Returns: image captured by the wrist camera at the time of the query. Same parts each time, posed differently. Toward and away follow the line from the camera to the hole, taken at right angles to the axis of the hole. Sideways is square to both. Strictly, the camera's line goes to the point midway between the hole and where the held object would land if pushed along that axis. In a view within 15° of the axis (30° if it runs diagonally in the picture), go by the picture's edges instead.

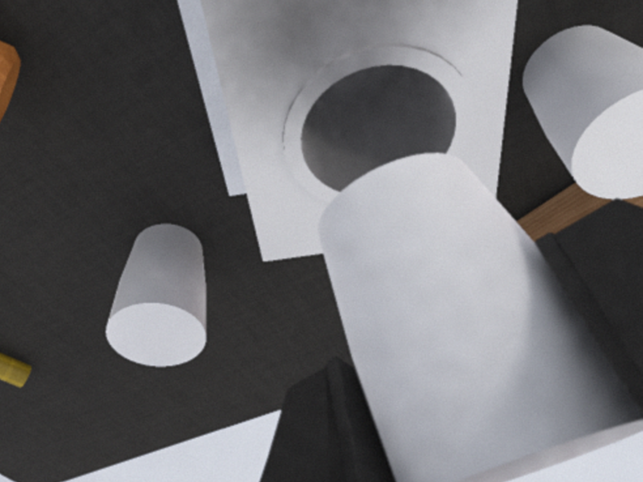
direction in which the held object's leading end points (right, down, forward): [-0.26, -0.80, 0.55]

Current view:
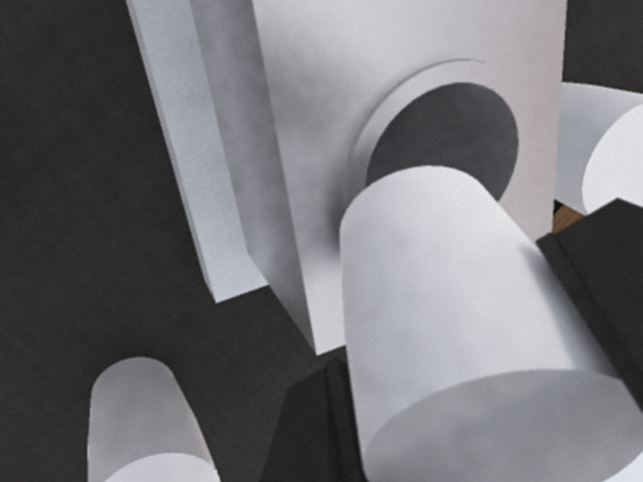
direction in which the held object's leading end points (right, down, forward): [0.00, -0.63, 0.77]

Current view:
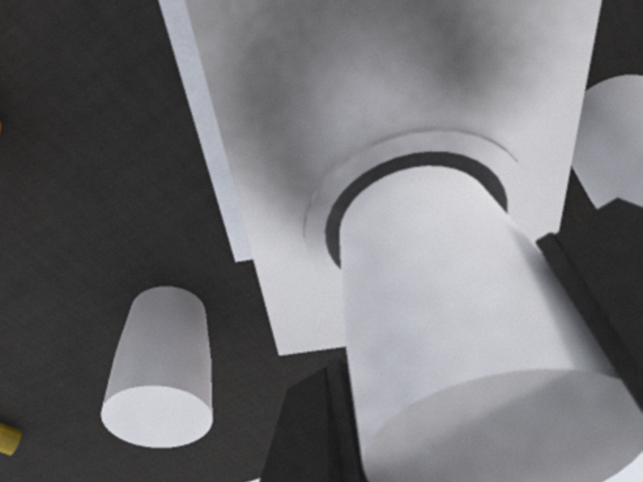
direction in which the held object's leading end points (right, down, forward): [0.00, -0.63, 0.77]

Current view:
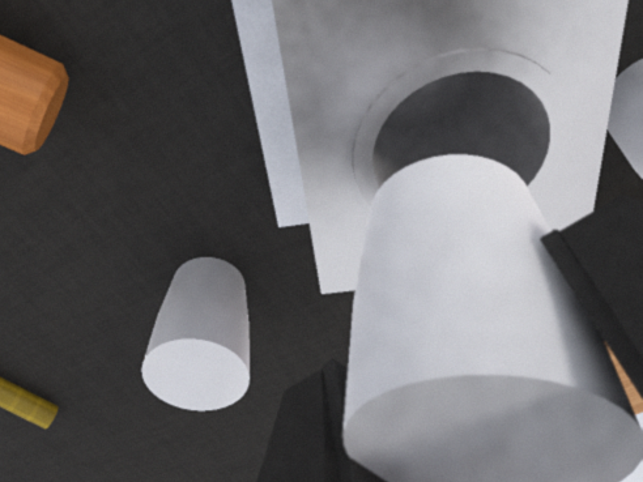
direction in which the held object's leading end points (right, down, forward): [0.17, -0.68, 0.71]

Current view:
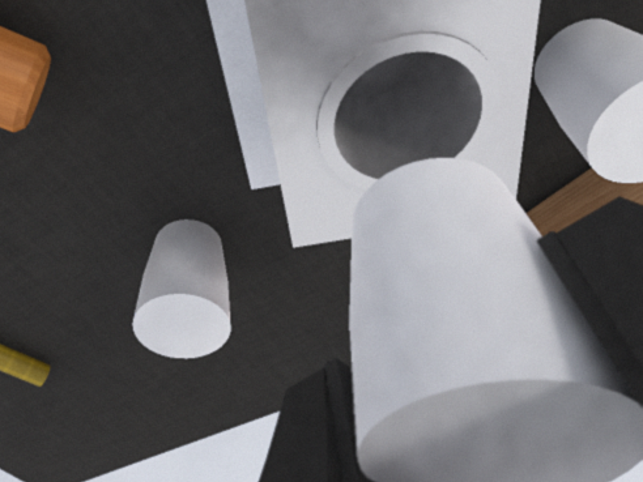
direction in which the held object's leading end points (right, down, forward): [0.06, -0.68, 0.73]

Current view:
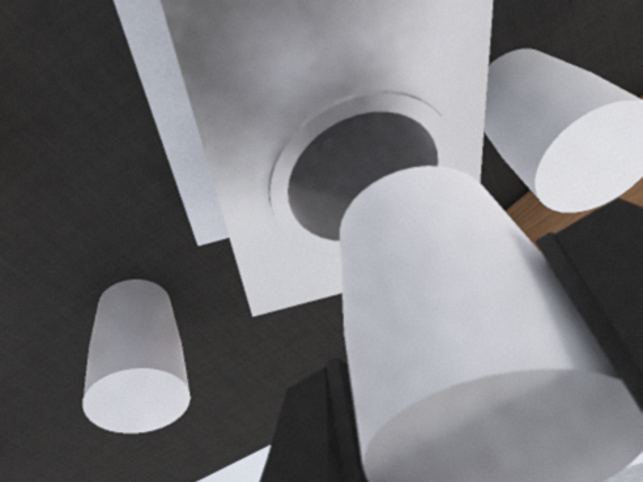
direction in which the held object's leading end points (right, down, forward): [0.00, -0.63, 0.77]

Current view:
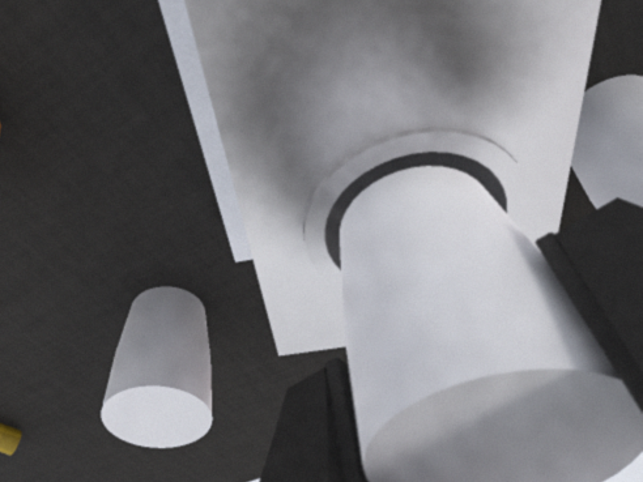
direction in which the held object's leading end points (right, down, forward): [0.00, -0.63, 0.77]

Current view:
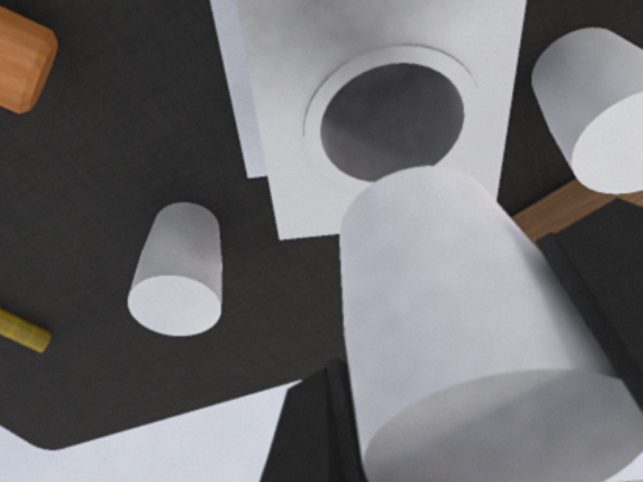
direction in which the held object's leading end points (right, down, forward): [0.00, -0.63, 0.77]
